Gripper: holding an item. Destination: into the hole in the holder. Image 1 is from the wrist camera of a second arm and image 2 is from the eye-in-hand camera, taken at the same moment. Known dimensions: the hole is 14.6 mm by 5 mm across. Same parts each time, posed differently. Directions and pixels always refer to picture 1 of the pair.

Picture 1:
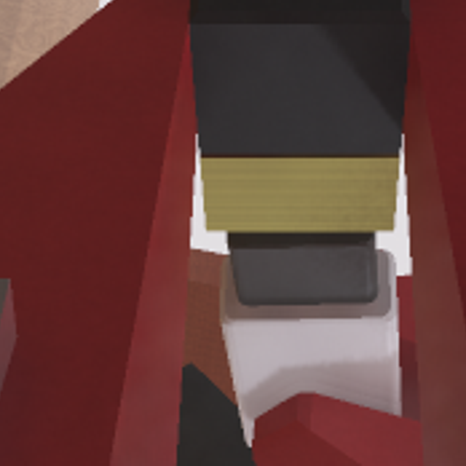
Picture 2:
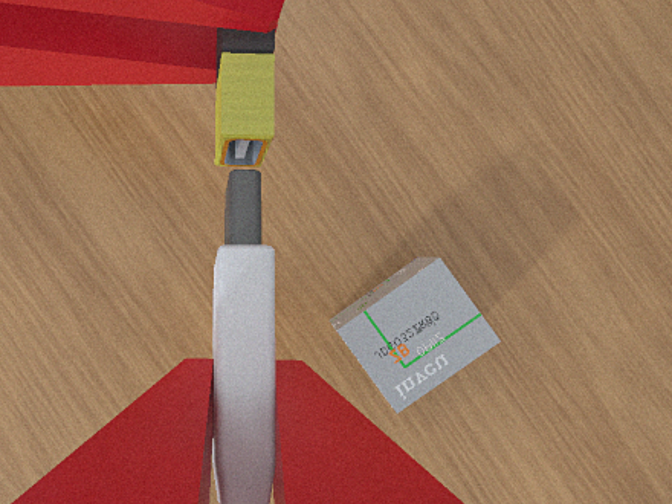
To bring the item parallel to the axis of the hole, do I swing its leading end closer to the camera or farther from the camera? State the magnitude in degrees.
farther, 0.2 degrees
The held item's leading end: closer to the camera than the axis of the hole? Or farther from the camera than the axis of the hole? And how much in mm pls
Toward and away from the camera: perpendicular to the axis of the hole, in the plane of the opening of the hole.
0.0 mm
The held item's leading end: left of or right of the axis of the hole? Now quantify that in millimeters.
right, 0.1 mm
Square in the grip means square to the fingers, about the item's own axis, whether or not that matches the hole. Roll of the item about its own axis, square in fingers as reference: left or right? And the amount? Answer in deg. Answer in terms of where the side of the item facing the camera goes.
right, 4.2 degrees
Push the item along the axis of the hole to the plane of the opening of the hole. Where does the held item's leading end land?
(300, 197)

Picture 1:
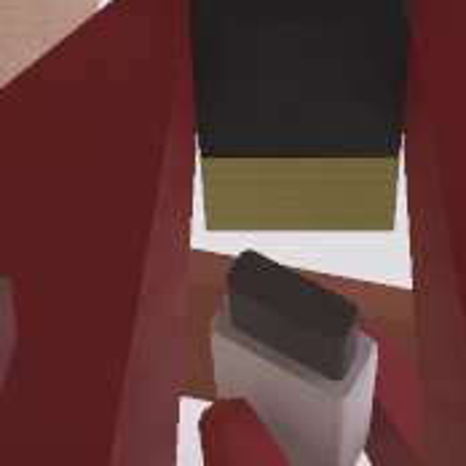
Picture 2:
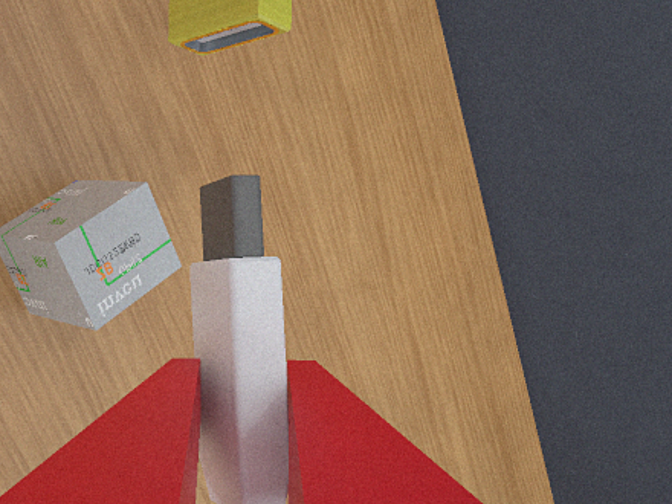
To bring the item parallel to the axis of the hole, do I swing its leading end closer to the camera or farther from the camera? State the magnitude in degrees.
farther, 6.1 degrees
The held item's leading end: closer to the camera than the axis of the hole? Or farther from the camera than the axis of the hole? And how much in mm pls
farther, 1.4 mm
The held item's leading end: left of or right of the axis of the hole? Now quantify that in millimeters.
left, 0.7 mm
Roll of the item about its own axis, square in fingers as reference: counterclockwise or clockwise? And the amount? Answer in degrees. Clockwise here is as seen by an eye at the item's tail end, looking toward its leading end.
clockwise, 22.6 degrees
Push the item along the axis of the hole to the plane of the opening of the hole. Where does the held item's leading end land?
(292, 184)

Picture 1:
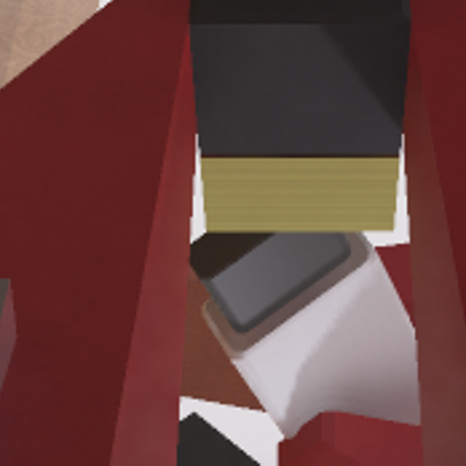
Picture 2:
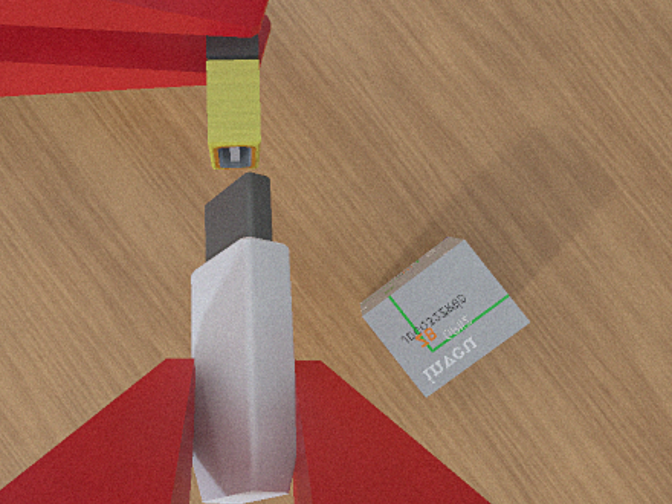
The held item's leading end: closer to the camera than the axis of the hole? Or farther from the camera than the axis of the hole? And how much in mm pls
farther, 0.2 mm
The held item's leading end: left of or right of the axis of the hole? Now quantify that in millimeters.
left, 4.5 mm
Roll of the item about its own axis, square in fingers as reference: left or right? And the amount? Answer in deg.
right, 31.1 degrees
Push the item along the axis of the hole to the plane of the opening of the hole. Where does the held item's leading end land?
(252, 196)

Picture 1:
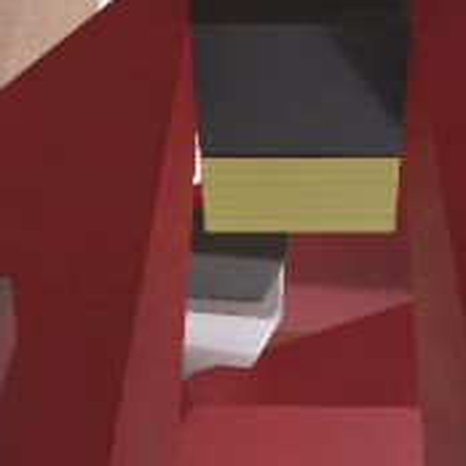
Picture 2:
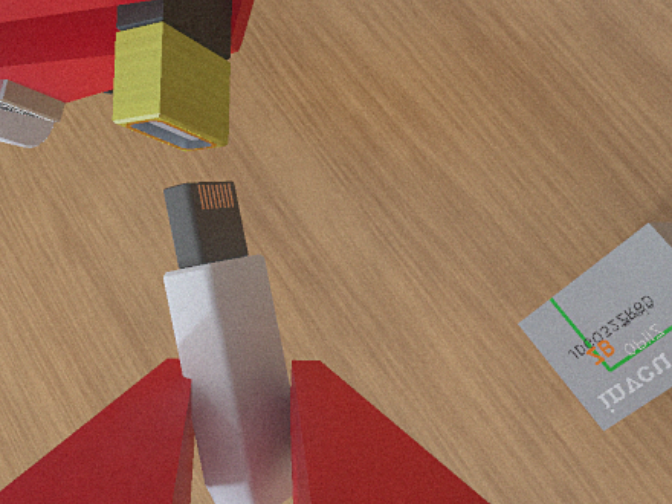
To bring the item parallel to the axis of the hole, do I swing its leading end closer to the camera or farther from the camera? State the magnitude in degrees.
farther, 8.2 degrees
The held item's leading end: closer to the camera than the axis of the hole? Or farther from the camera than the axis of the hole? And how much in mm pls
0.0 mm
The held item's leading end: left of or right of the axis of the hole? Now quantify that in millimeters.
left, 7.9 mm
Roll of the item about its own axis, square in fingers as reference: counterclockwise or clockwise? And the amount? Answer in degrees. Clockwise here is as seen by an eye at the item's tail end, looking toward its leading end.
counterclockwise, 29.0 degrees
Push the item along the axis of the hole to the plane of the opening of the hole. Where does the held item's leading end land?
(215, 201)
